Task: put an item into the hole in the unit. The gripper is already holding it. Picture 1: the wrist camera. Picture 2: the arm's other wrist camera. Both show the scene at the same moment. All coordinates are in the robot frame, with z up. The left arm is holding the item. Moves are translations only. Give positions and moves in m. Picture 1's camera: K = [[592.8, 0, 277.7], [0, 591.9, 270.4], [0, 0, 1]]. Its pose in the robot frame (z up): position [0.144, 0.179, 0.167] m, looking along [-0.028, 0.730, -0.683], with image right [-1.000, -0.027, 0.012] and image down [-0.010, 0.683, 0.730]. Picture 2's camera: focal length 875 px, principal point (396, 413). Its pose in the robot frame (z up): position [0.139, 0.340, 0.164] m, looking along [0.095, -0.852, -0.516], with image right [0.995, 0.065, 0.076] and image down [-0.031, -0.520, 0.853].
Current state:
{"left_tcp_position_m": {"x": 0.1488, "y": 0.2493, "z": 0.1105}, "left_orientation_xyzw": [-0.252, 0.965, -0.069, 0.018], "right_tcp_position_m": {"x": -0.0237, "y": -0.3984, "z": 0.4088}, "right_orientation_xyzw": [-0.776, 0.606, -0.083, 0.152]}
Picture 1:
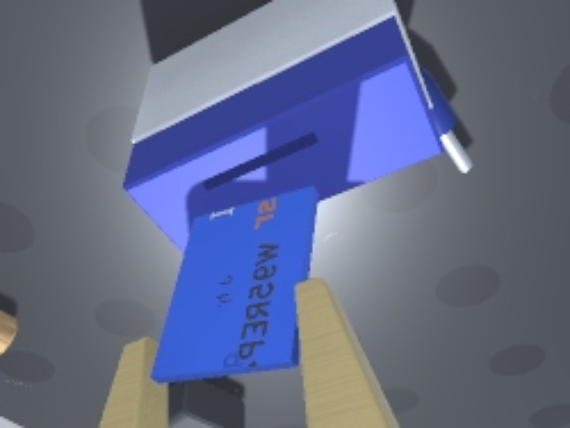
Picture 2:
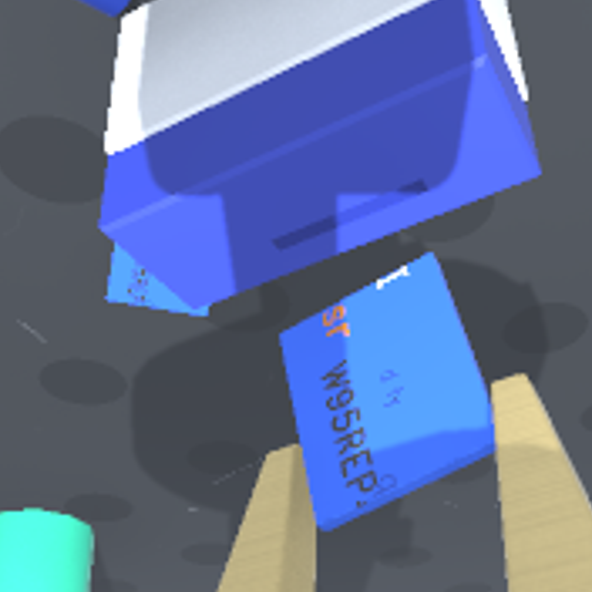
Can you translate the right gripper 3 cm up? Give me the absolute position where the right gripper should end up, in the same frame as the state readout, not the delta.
{"x": -0.0237, "y": -0.3984, "z": 0.4388}
